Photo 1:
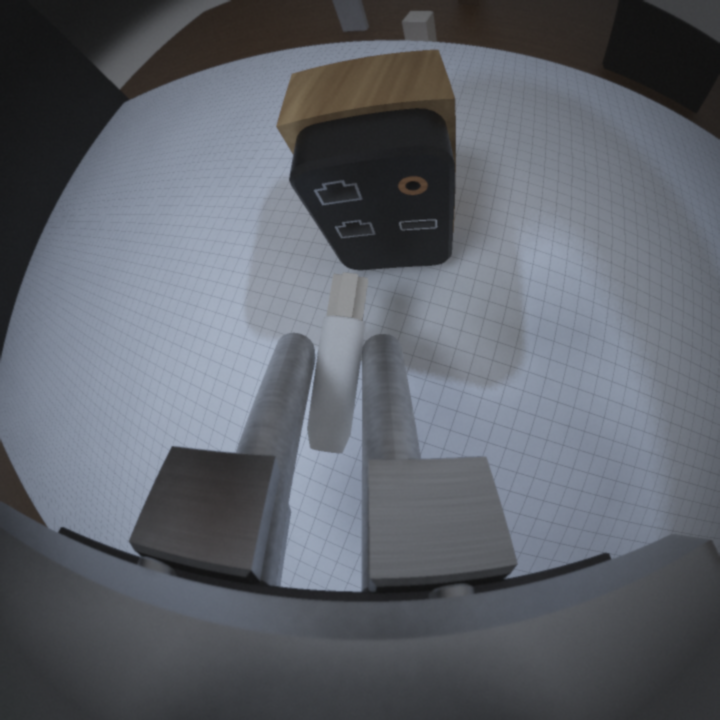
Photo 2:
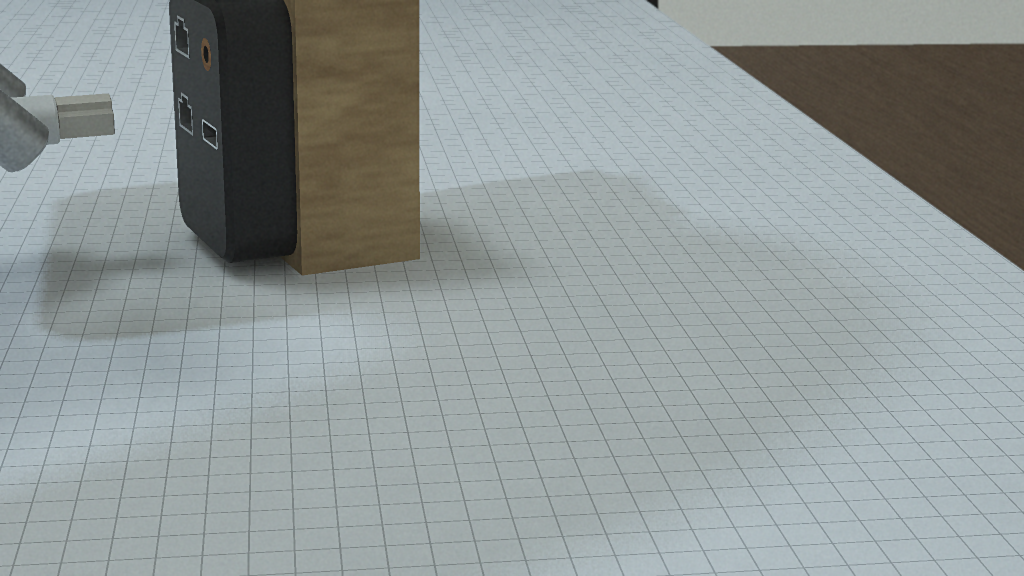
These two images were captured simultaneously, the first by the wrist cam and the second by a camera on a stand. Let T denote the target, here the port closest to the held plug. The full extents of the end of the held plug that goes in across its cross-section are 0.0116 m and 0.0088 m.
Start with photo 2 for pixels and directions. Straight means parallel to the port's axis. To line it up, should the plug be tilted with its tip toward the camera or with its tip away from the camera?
Tilt it 7° with its tip away from the camera.
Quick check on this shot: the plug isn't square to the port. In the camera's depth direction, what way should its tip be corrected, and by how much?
Away from the camera, 7°
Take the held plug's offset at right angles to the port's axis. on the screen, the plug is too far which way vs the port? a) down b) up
b
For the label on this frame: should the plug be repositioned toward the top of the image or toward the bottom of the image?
Bottom
